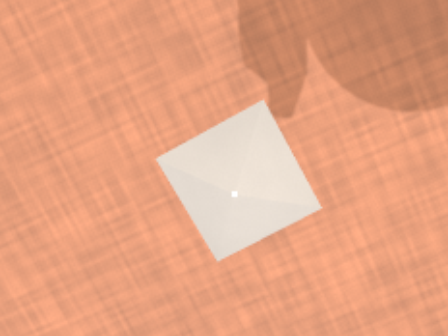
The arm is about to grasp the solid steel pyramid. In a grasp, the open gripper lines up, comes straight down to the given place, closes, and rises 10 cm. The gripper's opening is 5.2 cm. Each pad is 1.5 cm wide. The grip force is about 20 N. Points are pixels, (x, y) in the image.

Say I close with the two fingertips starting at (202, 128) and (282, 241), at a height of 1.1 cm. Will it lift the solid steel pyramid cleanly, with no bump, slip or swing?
No.
